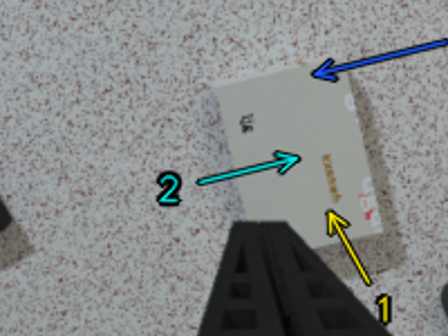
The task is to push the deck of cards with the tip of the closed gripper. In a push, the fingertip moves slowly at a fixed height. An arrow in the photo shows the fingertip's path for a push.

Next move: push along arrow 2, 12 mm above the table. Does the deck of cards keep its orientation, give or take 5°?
Yes
